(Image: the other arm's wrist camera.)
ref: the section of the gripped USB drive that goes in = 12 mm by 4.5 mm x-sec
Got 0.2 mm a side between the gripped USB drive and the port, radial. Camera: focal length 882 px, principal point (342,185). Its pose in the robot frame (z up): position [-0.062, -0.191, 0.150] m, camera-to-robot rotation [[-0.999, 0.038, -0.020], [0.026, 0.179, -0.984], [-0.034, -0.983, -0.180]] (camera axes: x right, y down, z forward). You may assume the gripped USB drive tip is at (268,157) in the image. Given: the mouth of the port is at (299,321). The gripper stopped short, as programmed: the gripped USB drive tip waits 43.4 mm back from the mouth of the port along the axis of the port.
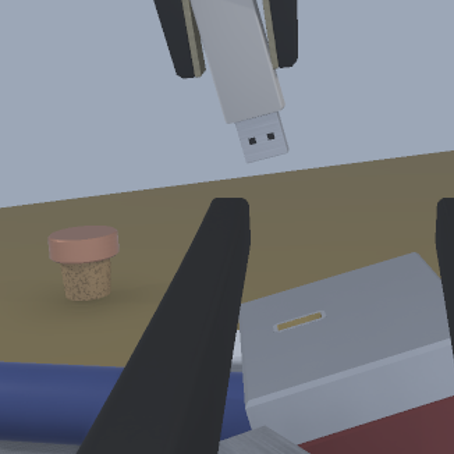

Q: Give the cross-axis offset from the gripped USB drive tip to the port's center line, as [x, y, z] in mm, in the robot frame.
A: [2.6, 15.2, -1.0]
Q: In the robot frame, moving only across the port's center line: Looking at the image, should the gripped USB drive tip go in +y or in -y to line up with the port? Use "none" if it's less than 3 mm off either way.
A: +y
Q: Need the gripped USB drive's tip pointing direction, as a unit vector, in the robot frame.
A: [-0.22, -0.01, -0.97]
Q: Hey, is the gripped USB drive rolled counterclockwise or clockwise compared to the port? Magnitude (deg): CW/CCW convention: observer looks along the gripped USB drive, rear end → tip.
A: Clockwise, 10°
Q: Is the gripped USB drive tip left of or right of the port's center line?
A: Right
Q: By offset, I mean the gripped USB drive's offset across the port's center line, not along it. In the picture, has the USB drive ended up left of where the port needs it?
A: No
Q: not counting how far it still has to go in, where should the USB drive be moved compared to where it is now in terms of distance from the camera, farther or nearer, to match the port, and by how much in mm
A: nearer, 14.8 mm
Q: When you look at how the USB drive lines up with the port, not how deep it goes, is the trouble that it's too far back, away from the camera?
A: Yes
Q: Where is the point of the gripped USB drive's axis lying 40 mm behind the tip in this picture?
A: (227,15)
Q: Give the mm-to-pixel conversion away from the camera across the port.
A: 1.2
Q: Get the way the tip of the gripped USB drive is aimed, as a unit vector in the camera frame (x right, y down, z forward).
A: [0.26, 0.95, 0.19]
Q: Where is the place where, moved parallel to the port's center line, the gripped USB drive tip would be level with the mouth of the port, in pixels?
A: (309,300)
